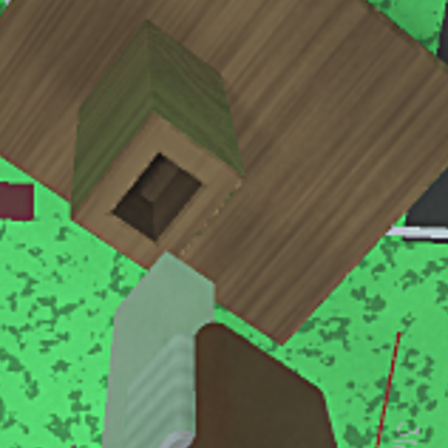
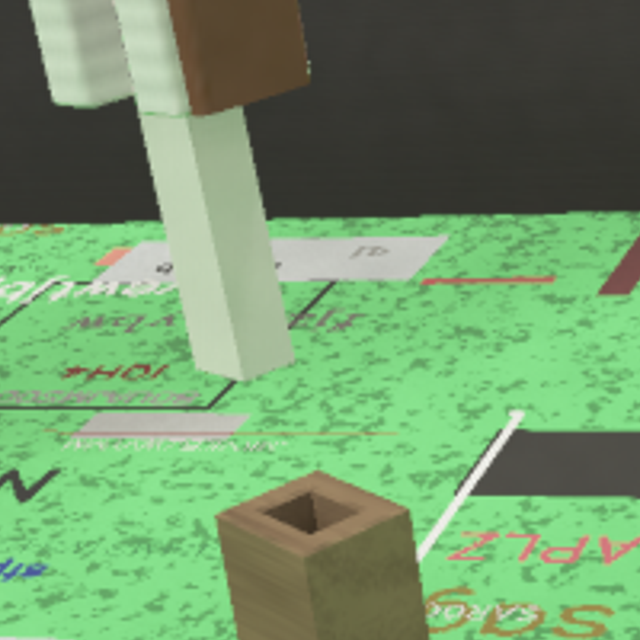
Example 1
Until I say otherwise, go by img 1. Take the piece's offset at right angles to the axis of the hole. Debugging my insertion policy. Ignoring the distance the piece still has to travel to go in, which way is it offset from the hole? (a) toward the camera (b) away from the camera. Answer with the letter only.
b
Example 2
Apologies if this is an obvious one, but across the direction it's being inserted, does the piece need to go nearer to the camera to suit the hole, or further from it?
nearer
